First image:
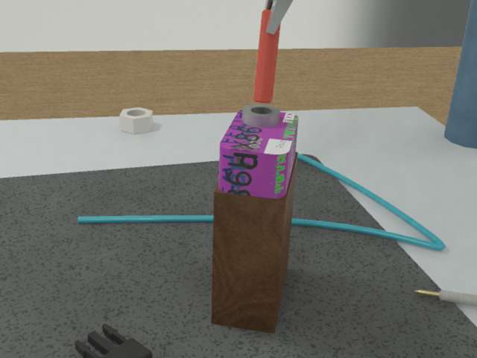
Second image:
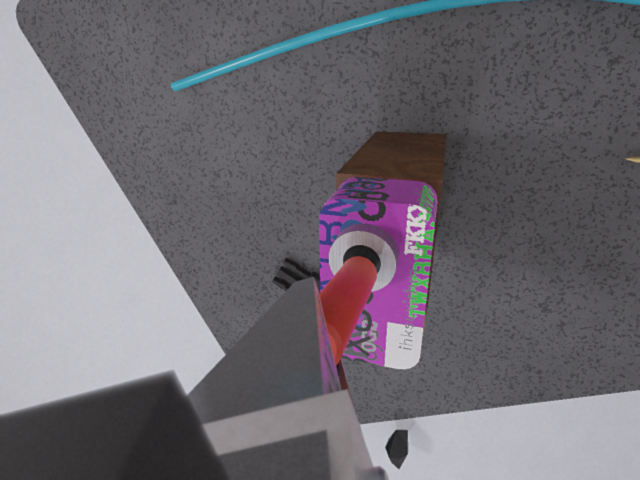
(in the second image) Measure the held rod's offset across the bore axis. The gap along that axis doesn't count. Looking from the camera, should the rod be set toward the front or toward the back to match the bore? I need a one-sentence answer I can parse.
It should be set toward the front.
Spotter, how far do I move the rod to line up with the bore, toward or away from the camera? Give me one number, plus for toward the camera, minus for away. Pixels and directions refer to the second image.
+0.8 mm
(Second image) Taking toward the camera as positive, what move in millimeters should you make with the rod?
0.8 mm
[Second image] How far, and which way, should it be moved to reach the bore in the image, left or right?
0.8 mm left
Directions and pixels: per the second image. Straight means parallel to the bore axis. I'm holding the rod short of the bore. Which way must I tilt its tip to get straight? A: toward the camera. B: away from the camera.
A
